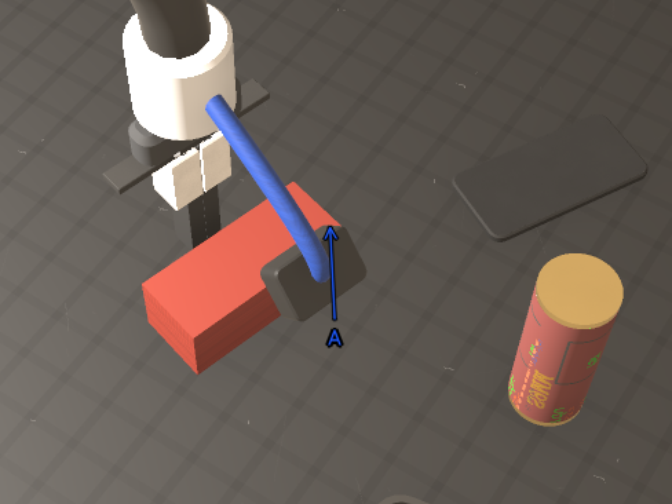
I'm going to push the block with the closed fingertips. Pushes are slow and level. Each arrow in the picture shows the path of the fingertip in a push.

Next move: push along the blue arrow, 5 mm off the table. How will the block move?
It slides, and turns counterclockwise by about 25° (seen from above).
